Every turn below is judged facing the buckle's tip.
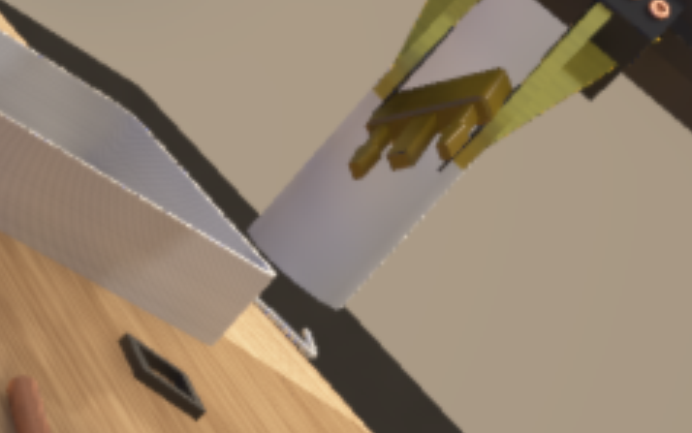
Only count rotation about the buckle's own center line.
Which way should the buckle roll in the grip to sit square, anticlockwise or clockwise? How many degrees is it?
32 degrees anticlockwise
